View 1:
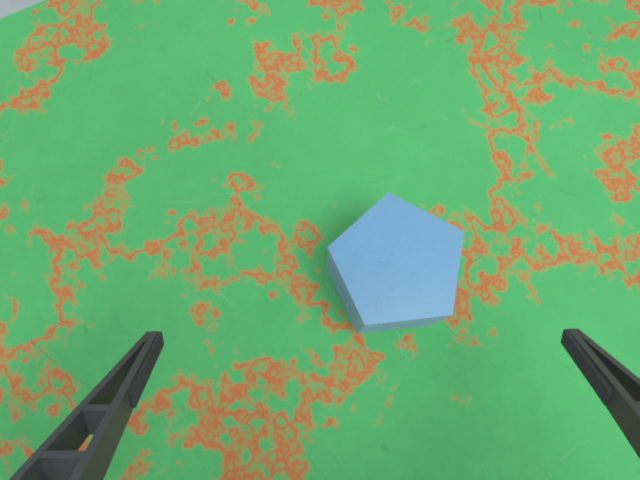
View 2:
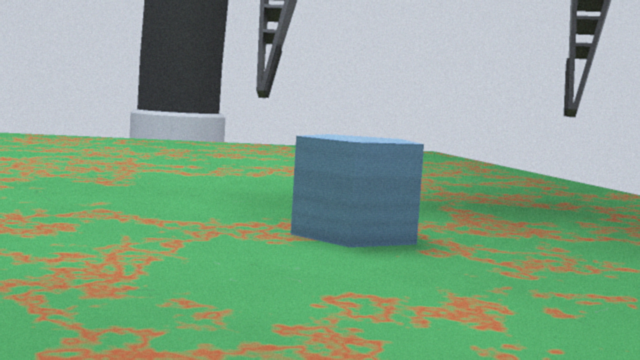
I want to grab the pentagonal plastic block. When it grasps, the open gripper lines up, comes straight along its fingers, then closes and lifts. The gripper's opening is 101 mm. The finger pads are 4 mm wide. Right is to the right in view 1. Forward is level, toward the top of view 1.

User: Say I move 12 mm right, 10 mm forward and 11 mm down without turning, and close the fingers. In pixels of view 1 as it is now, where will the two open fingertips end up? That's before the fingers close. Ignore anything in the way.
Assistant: (222, 305) and (584, 303)

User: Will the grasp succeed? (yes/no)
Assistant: no

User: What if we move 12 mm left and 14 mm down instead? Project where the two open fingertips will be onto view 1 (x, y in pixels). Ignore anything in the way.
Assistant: (136, 341) and (497, 339)
